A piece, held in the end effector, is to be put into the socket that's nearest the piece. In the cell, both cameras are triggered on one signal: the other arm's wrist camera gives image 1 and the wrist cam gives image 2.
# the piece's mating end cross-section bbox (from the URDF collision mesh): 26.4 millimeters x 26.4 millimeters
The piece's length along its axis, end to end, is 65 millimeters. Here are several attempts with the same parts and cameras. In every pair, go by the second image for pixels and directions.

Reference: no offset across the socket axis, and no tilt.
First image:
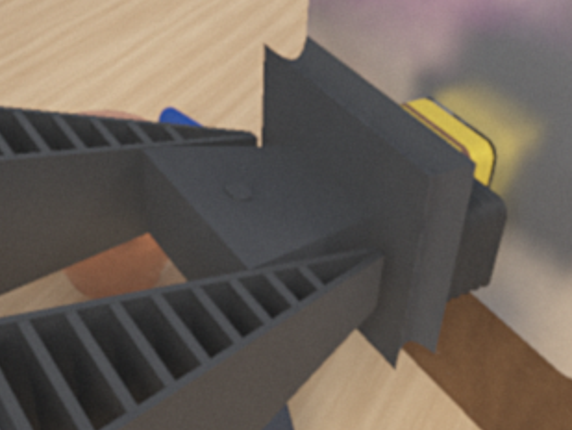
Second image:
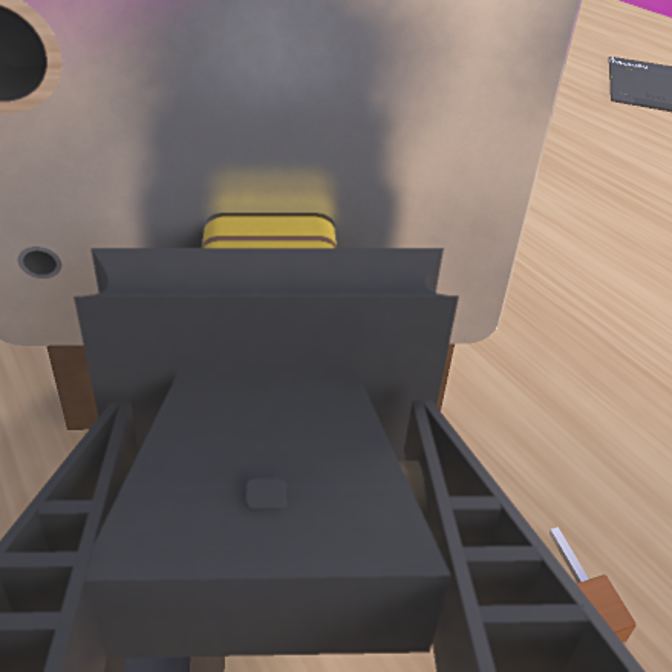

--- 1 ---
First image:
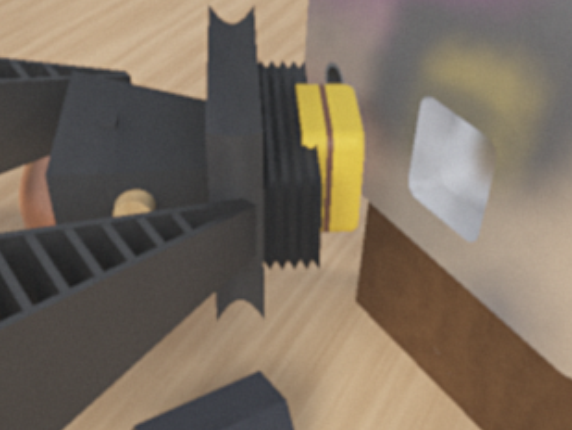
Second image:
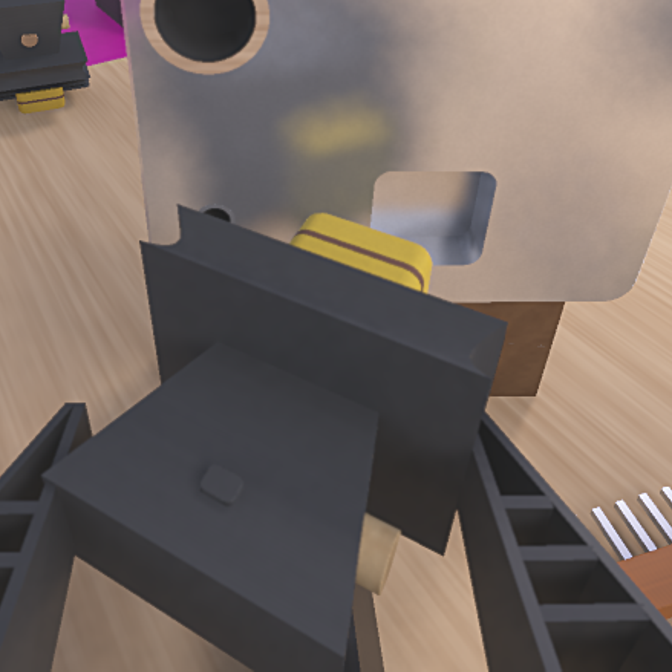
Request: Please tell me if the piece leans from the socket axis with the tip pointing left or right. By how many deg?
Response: right, 27.5°
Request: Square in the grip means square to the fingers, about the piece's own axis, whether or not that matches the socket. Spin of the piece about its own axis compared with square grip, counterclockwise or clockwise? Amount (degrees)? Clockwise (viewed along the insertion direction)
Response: counterclockwise, 0.6°
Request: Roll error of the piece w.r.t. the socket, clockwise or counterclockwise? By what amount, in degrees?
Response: 0.0°

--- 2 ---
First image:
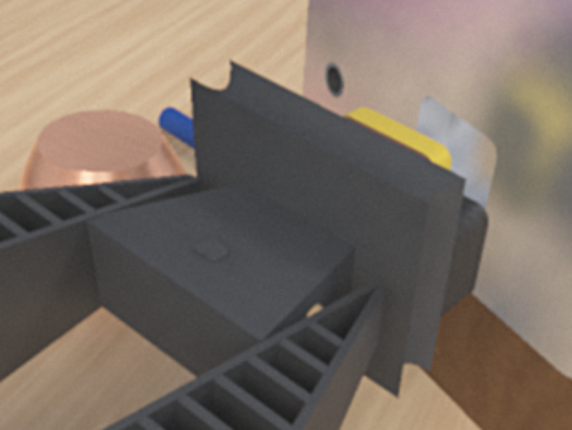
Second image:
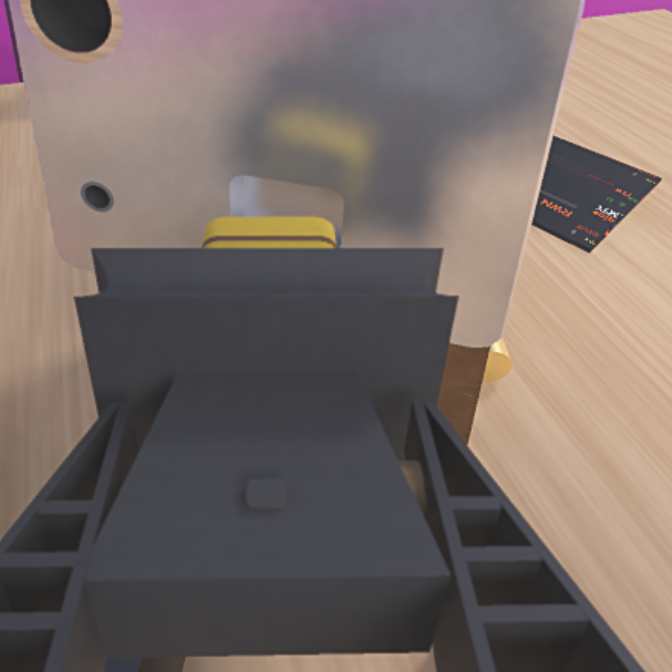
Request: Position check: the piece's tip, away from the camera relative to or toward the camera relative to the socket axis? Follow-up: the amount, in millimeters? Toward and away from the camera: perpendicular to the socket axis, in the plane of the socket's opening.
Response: toward, 2.8 mm
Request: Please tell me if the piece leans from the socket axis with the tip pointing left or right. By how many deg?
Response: left, 15.2°
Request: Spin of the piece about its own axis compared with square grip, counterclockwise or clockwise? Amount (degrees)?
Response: 0.0°
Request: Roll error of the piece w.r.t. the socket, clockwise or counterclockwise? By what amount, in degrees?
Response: 0.0°

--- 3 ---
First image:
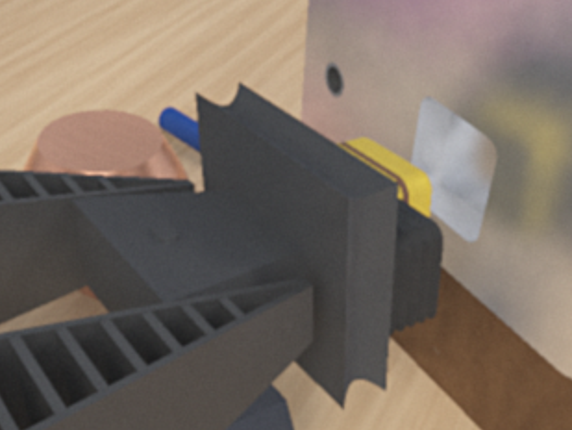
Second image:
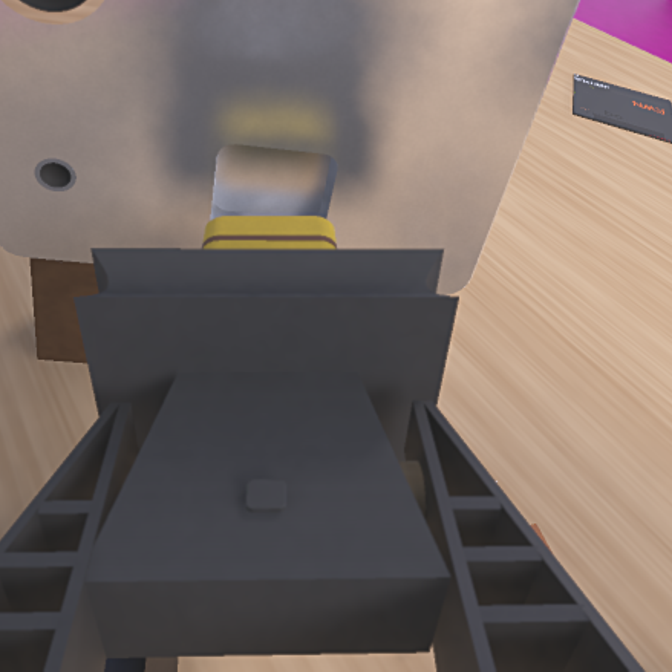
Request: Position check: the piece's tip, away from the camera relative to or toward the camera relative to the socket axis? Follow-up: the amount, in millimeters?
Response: away, 5.3 mm
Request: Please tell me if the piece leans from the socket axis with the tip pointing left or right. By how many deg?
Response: 0.0°
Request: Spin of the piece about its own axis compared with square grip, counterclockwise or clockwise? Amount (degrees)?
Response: 0.0°
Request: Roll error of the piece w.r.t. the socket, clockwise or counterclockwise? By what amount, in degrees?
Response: counterclockwise, 7.3°
